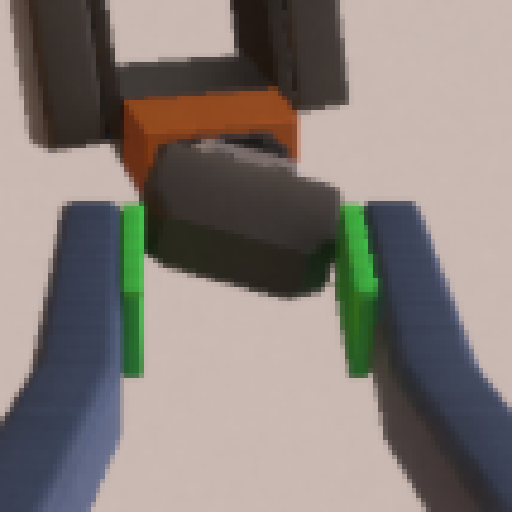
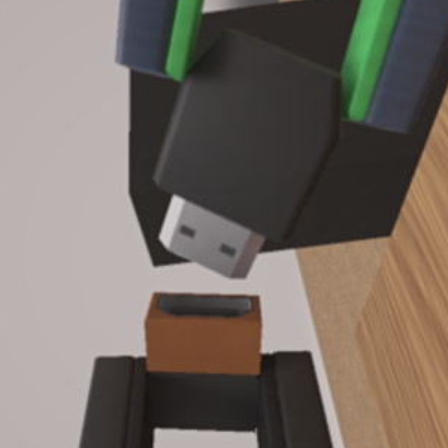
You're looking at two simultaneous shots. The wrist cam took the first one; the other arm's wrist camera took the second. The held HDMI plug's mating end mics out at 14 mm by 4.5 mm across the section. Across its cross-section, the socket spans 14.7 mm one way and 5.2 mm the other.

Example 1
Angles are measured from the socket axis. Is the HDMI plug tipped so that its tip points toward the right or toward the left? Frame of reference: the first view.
Its tip points toward the right.
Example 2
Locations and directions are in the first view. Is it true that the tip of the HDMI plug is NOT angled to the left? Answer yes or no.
yes
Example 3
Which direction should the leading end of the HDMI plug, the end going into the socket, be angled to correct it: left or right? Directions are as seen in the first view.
left
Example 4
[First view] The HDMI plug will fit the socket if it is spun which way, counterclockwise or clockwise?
counterclockwise
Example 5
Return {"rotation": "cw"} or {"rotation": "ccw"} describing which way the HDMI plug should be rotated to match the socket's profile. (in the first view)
{"rotation": "ccw"}
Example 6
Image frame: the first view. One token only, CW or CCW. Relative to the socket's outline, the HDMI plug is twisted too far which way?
CW
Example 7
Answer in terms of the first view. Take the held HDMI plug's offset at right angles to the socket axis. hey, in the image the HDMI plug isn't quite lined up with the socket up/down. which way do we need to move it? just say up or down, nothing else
down
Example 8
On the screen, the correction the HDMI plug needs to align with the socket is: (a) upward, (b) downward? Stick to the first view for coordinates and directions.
(b) downward
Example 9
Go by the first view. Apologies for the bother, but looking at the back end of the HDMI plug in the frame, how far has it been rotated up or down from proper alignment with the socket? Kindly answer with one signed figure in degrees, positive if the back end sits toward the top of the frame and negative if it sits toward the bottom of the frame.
+5°
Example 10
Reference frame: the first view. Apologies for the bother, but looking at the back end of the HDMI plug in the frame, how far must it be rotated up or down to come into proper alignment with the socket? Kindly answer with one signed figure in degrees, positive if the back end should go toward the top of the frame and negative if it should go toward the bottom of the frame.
-5°
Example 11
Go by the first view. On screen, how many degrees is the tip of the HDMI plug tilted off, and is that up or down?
5°, down
